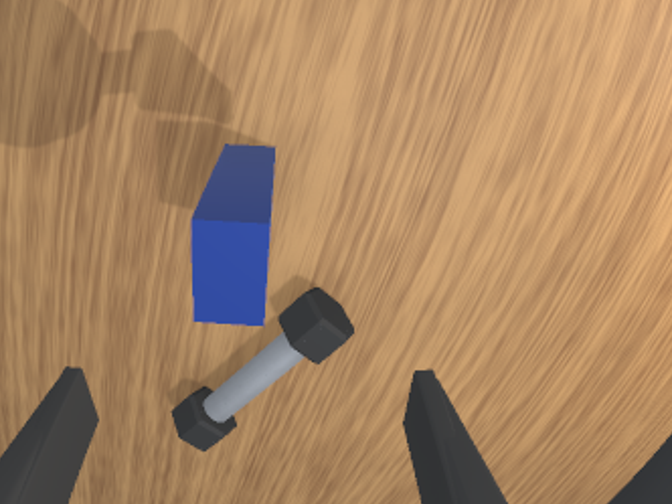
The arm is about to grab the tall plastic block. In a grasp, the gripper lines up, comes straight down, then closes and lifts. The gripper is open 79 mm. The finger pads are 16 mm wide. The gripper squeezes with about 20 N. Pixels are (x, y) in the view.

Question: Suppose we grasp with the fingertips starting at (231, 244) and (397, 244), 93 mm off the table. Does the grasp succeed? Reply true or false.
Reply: false
